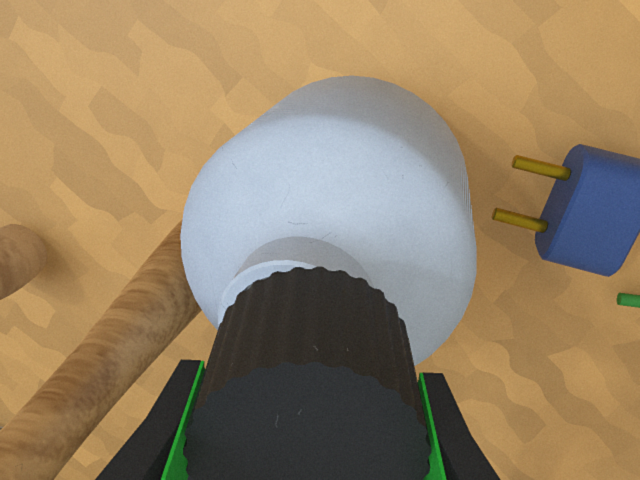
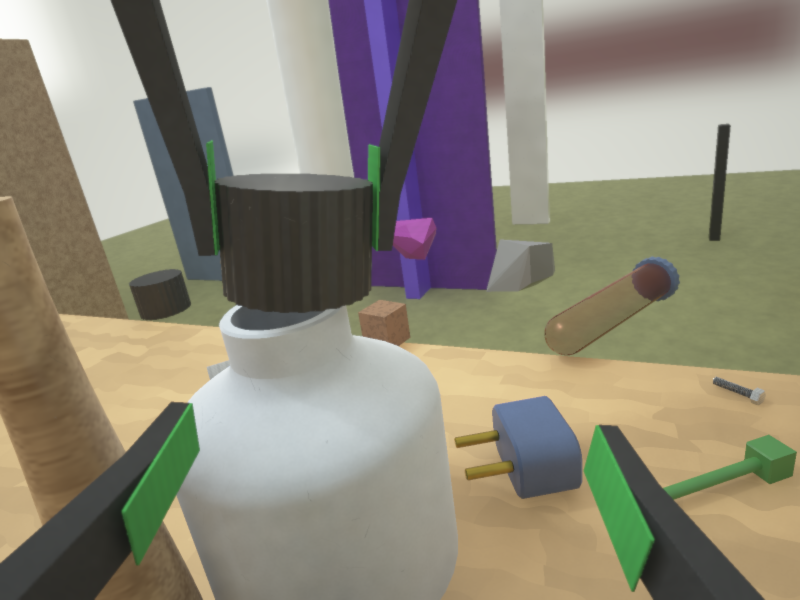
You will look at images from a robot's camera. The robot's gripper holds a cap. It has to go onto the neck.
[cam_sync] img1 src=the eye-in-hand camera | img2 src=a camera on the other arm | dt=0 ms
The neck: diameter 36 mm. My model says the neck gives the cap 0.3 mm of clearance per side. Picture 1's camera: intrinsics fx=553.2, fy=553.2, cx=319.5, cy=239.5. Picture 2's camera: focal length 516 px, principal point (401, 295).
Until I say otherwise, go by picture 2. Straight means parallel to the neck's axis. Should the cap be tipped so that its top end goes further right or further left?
left

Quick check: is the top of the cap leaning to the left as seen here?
No.

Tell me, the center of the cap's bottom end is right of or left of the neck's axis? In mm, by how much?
5.8 mm right

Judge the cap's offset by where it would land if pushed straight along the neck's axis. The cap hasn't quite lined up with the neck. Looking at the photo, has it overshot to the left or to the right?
It has overshot to the right.

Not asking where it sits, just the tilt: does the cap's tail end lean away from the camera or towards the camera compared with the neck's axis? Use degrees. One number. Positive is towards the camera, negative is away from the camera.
0
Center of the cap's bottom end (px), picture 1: (312, 350)
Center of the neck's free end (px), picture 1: (292, 332)
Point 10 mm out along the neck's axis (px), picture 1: (280, 359)
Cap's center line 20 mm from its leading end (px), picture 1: (309, 417)
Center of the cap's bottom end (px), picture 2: (299, 287)
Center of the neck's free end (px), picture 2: (282, 307)
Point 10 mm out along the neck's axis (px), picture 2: (274, 275)
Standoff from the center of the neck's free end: 5.0 mm
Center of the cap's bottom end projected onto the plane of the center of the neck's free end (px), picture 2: (302, 303)
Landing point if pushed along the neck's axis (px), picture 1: (317, 337)
